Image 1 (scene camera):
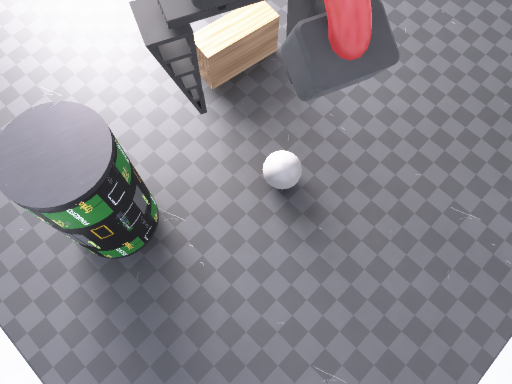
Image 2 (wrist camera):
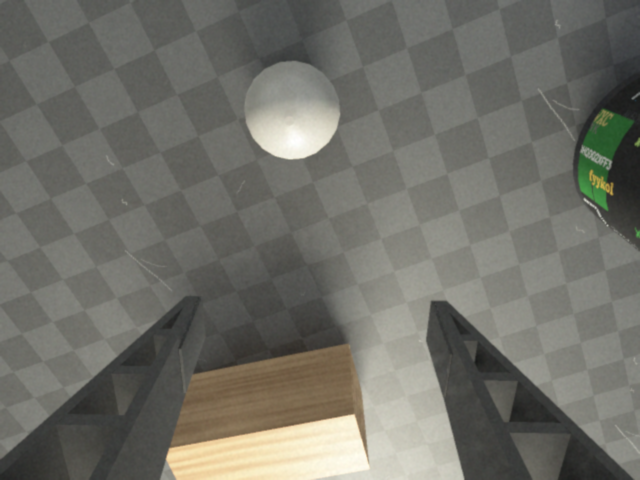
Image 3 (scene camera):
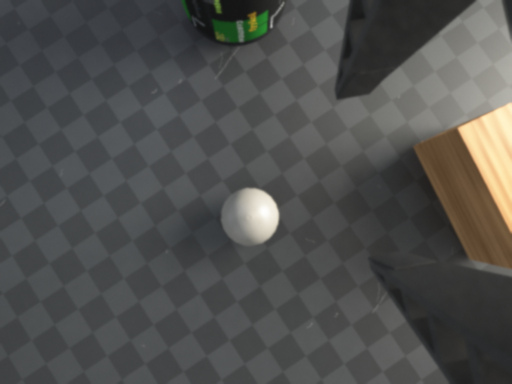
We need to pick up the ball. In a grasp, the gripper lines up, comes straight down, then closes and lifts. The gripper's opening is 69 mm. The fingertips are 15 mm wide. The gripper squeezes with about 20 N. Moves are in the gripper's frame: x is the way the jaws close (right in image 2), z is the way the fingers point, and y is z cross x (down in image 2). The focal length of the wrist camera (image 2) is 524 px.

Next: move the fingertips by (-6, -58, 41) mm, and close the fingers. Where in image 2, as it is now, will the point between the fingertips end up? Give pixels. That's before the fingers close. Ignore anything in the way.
(301, 101)

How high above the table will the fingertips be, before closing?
18 mm

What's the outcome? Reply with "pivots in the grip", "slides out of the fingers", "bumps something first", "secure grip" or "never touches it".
secure grip

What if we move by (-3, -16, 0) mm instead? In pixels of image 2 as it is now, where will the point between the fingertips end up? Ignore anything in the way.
(305, 273)
